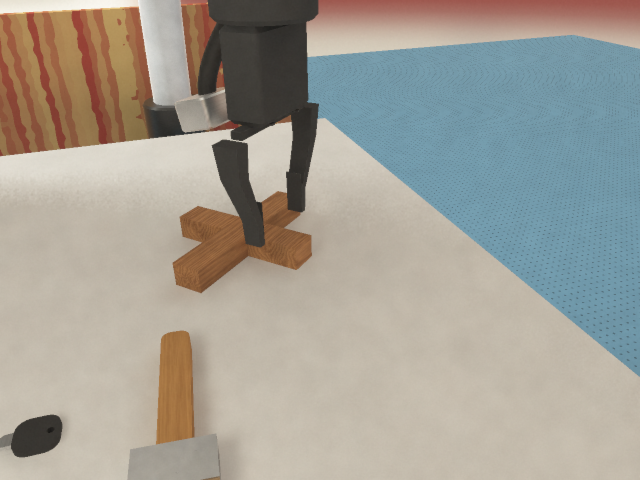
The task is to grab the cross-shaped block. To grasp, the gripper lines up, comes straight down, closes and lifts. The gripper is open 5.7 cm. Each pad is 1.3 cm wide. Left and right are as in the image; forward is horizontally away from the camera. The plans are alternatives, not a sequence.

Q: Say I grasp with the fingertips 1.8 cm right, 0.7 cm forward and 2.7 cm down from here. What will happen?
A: It's held firmly, and lifts cleanly.

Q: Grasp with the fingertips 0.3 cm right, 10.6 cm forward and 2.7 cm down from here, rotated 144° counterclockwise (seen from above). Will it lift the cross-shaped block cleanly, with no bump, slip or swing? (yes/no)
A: no

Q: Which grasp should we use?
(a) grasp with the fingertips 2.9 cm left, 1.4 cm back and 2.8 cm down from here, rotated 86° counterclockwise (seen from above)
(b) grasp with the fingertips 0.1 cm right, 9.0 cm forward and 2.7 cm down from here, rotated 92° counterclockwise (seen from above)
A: (b)
